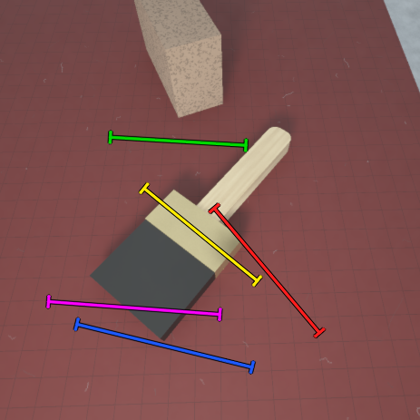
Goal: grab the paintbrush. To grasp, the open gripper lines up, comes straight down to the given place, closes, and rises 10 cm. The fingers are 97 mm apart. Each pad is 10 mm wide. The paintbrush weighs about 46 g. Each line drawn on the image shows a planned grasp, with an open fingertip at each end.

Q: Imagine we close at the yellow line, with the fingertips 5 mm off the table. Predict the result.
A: It's held firmly, and lifts cleanly.
